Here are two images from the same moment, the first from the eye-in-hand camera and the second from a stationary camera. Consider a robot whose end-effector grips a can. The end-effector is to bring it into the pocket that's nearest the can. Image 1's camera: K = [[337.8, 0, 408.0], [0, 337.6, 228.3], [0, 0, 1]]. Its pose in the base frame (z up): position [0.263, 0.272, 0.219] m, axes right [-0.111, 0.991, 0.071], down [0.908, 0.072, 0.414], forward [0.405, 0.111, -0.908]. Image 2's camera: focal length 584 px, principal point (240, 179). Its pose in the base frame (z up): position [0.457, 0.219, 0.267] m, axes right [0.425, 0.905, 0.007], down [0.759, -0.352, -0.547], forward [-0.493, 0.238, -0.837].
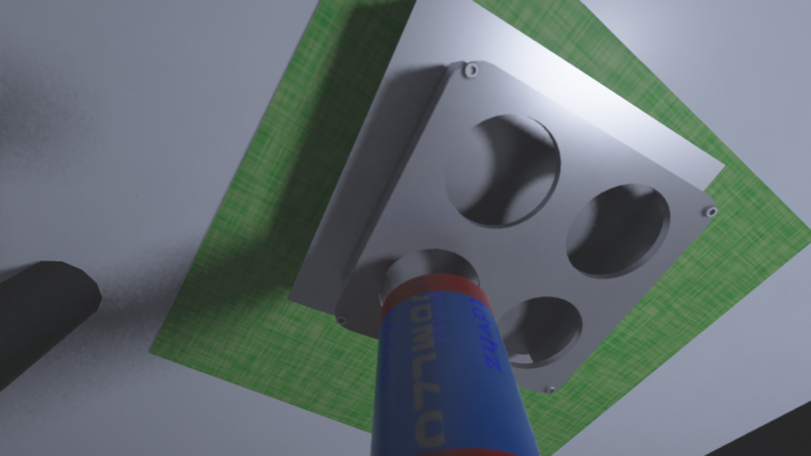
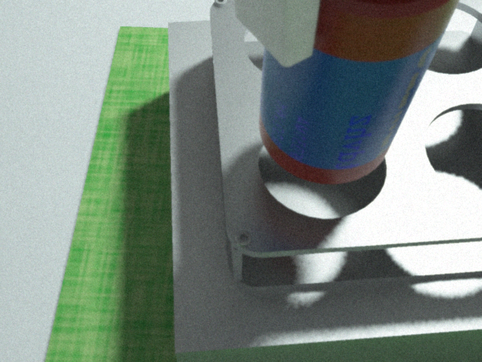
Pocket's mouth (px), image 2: (322, 162)

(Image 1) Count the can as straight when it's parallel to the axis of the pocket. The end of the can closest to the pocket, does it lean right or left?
It leans right.

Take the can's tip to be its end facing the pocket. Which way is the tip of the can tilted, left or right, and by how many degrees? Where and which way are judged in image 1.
Right, 4 degrees
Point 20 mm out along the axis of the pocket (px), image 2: (329, 129)
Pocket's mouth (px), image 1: (430, 293)
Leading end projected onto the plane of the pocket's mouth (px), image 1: (429, 289)
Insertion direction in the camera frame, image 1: [-0.07, -0.41, 0.91]
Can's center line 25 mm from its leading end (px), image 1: (441, 363)

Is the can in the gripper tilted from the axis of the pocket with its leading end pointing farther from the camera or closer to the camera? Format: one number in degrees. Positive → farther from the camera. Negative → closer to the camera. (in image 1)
-5

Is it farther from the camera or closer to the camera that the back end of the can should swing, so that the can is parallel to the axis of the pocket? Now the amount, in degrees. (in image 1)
5 degrees closer
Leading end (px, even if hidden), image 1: (435, 314)
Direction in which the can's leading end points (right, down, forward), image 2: [-0.01, 0.46, 0.89]
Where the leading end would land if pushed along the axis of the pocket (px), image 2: (318, 158)
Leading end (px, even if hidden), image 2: (324, 127)
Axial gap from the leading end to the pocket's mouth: 18.6 mm

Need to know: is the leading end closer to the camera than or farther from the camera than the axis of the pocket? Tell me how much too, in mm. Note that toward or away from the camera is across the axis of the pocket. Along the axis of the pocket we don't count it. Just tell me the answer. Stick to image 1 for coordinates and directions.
2.4 mm closer

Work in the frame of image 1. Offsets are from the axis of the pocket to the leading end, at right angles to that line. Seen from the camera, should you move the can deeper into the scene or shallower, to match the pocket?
Deeper
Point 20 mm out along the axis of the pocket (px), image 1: (436, 321)

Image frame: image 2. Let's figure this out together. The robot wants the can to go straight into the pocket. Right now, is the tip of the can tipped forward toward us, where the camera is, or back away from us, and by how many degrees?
Back away from us, 6 degrees.

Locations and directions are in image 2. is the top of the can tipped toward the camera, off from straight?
yes
